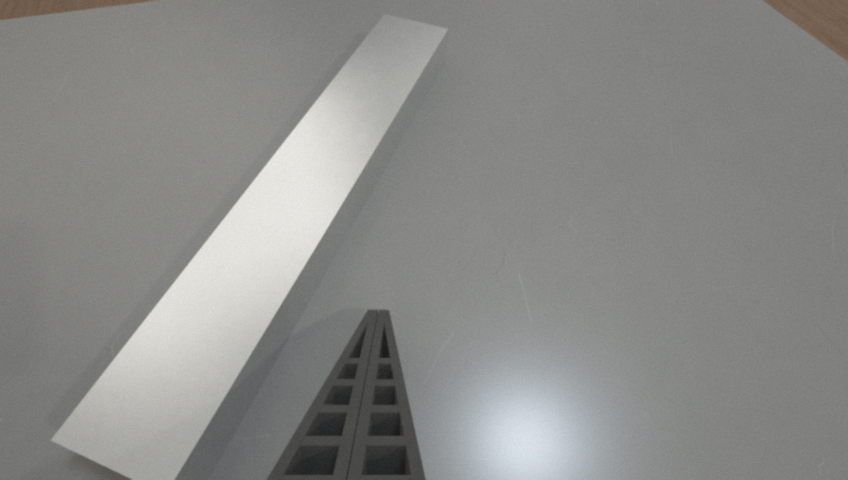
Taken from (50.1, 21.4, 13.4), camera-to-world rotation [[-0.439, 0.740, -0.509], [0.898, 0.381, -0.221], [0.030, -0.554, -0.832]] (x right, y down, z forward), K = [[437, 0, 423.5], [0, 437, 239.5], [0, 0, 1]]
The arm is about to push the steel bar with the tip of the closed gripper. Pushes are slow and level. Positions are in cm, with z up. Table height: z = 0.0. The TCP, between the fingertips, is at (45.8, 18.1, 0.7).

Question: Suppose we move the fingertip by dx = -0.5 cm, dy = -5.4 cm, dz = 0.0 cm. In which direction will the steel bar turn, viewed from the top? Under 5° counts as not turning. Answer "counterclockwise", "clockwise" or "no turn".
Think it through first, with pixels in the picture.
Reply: The push goes from (378, 325) to (247, 247).
In the picture, it goes mostly left.
The center of mass is at (319, 183).
The push's line passes below the center of mass.
Pushing left, below the center of mass, turns it clockwise.
Answer: clockwise

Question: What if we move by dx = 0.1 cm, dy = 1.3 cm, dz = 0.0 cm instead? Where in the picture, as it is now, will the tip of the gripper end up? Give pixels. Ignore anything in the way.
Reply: (413, 346)

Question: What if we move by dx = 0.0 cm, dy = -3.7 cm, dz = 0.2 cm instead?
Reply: (278, 274)

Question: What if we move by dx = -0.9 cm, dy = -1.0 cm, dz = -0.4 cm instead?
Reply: (367, 294)

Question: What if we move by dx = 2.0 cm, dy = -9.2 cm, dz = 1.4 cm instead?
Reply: (80, 235)
